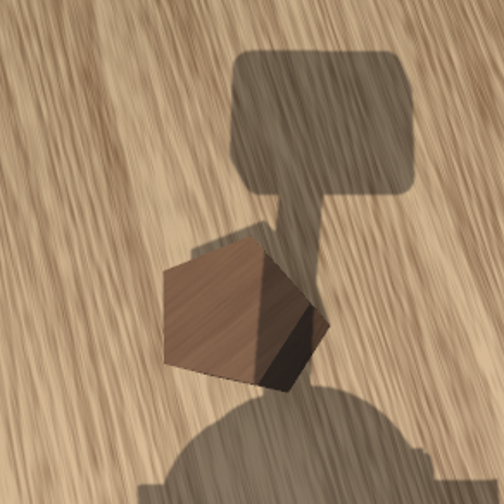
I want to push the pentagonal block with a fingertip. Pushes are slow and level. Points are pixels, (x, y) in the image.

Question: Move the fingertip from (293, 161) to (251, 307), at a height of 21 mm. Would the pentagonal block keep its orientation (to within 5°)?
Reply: Yes
